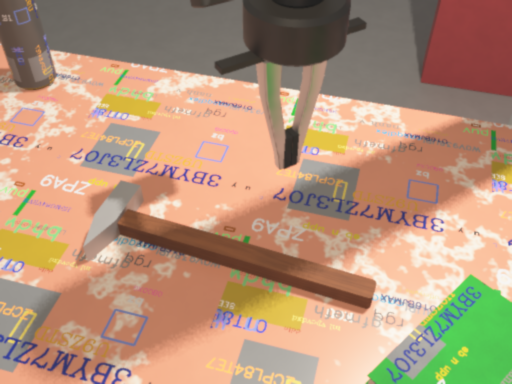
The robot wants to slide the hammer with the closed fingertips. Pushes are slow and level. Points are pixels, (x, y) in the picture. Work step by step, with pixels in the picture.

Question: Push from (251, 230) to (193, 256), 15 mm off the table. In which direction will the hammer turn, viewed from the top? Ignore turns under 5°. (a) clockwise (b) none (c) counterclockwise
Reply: Center of mass: (133, 220)
Looking along the push, its line passes 71 mm left of the center of mass.
Pushing on the left turns it clockwise.
Answer: a
